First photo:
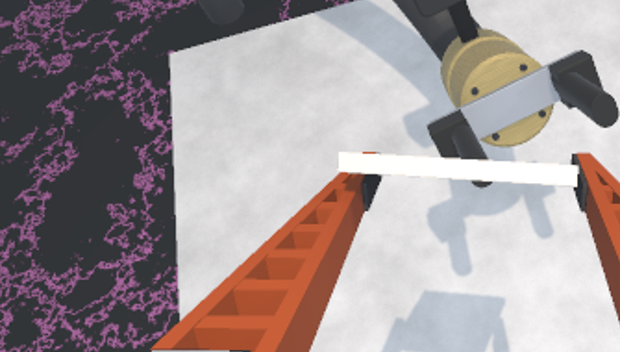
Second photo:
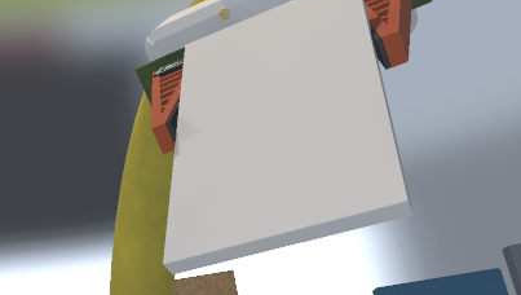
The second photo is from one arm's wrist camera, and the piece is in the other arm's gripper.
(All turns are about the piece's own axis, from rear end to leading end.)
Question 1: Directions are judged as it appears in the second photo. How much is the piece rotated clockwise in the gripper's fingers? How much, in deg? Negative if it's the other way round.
-3.2
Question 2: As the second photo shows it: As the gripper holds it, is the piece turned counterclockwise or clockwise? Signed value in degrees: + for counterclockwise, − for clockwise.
3.2
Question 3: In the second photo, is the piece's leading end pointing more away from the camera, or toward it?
toward
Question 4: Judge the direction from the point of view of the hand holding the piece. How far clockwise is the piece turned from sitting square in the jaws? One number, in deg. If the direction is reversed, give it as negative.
3.2
